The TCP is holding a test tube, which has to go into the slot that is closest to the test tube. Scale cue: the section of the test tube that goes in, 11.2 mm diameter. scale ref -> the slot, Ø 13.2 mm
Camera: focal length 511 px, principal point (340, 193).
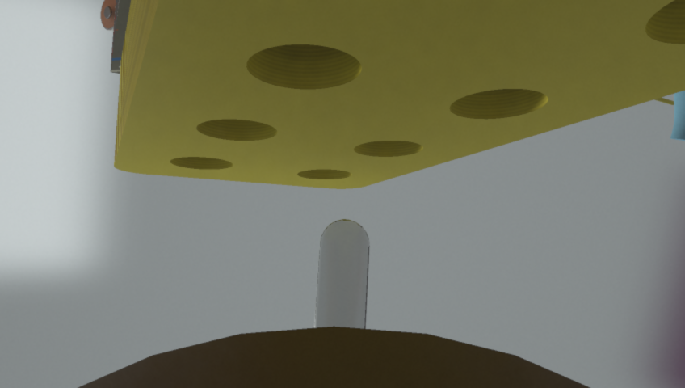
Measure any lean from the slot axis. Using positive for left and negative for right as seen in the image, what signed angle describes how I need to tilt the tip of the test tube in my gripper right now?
3°
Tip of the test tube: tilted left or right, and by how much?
Right by 3°
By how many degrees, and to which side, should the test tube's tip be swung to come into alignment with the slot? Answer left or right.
3 degrees, left
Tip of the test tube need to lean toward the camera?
Yes
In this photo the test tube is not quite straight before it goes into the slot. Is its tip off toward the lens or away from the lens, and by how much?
Away from the lens, 3°
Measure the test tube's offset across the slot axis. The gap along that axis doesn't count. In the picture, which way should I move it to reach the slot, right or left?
left
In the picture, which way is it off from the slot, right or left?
right
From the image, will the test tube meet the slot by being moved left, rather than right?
Yes
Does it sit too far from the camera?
No.
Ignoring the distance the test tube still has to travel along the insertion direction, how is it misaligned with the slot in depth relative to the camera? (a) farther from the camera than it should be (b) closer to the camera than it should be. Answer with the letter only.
b
